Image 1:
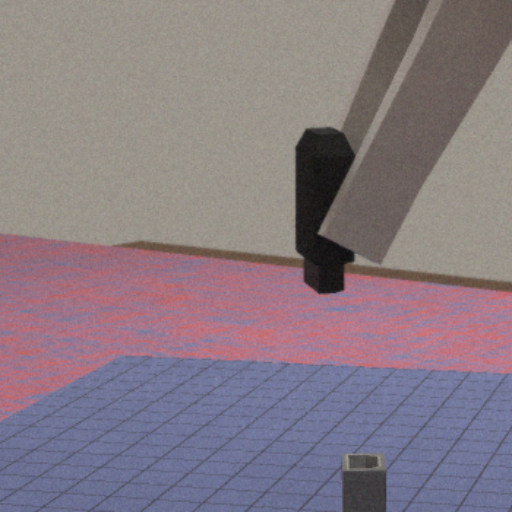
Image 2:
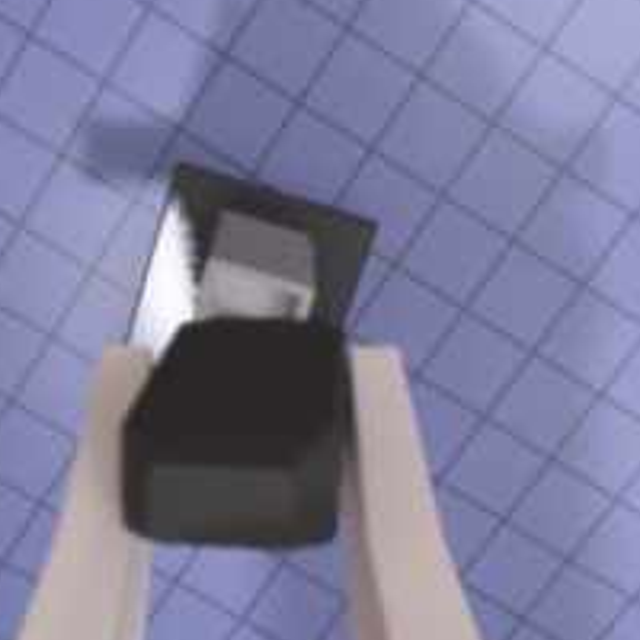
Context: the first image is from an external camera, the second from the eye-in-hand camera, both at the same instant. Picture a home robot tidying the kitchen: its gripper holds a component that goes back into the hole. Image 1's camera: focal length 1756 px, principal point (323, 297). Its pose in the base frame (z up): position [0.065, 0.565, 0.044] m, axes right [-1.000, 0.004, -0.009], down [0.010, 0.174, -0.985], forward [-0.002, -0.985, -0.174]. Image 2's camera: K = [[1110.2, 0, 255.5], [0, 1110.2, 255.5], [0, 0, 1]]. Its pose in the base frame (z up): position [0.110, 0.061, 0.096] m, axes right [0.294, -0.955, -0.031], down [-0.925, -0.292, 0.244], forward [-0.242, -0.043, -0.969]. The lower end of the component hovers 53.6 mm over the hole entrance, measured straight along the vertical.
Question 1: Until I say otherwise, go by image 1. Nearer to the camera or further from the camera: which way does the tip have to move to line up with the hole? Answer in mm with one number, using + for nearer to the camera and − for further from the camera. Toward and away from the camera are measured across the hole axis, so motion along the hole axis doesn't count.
0
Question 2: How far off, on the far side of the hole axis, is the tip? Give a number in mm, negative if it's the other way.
0
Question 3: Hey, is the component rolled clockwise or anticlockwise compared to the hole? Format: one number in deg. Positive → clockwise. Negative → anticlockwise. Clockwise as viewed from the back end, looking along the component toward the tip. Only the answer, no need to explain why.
-17
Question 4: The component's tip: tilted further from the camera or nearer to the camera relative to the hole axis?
Further
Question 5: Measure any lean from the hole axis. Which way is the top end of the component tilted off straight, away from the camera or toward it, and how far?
Toward the camera, 4 degrees
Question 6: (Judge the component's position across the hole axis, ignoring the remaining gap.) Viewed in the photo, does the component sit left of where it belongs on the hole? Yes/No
Yes
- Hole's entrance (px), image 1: (363, 461)
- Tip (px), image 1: (325, 287)
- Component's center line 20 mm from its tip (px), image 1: (324, 221)
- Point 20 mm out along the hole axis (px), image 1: (363, 397)
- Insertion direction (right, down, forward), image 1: [0.01, 0.98, 0.17]
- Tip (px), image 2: (267, 347)
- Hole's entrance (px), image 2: (252, 306)
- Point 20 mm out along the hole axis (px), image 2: (247, 341)
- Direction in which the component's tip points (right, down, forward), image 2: [0.10, -0.23, 0.97]
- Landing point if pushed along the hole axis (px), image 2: (273, 250)
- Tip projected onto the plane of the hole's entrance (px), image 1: (326, 461)
